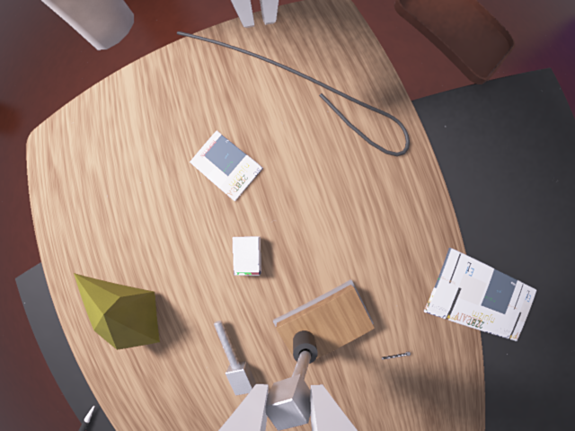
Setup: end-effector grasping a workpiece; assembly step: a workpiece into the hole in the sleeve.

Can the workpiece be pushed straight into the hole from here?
Not yet. Swing the workpiece's rear end 11° right, pivoting on its tip. Then push it straight in.
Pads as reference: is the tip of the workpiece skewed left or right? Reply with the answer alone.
right
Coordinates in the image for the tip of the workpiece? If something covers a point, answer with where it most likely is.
(305, 355)
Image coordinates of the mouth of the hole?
(305, 354)
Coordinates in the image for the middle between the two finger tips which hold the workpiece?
(289, 394)
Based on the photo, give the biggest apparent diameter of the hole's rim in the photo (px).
13 px
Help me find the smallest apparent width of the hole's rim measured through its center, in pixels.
11 px
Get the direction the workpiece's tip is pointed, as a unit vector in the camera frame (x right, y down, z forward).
[0.20, 0.04, 0.98]
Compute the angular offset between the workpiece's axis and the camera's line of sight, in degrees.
28°
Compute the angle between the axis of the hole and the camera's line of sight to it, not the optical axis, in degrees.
27°
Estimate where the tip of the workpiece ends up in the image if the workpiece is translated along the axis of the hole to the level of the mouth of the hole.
(305, 354)
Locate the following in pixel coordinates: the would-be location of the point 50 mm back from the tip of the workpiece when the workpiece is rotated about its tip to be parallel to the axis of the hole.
(310, 396)
